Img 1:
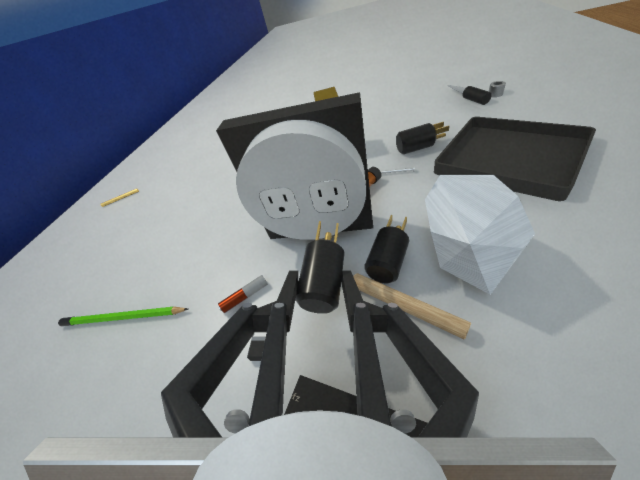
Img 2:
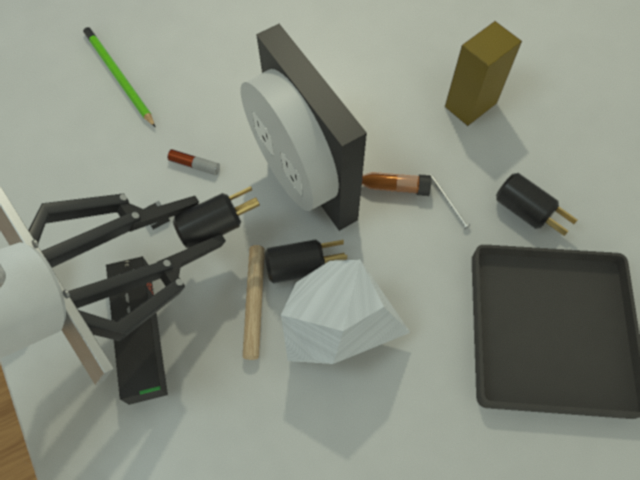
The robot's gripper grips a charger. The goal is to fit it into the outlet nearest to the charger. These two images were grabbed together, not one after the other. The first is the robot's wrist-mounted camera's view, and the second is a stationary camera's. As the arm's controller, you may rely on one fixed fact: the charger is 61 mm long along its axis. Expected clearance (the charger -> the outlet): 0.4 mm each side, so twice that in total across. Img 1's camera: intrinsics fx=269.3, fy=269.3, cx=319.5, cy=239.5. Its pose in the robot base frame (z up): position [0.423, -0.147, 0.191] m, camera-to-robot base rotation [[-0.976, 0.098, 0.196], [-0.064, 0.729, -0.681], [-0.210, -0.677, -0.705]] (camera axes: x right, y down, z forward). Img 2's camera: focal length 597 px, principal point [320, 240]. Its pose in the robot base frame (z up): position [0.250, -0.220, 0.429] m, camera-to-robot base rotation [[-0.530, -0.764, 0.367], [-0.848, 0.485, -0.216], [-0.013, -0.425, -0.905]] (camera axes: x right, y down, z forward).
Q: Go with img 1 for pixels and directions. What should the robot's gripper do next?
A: Swing the charger's back end 5° to the right and 8° nearer to the camera, pivoting on its tip. Roll it 12° anticlockwise, as seen from its back end. Move the charger 1.3 mm to the left and 5.9 mm nearer to the camera. Then push it straight in.
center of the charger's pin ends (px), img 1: [328, 228]
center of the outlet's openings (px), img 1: [329, 197]
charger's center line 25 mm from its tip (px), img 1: [324, 257]
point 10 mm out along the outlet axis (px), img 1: [328, 205]
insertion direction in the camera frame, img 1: [0.06, -0.73, 0.68]
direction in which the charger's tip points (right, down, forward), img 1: [0.15, -0.81, 0.57]
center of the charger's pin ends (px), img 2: [256, 197]
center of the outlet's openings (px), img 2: [291, 174]
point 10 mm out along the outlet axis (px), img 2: [279, 180]
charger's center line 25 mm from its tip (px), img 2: [225, 212]
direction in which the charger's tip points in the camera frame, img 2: [0.89, -0.44, 0.07]
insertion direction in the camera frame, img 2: [0.85, -0.48, 0.22]
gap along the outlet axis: 29.7 mm
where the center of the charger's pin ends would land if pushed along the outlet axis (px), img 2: [292, 178]
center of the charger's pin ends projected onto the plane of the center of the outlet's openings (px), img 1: [330, 203]
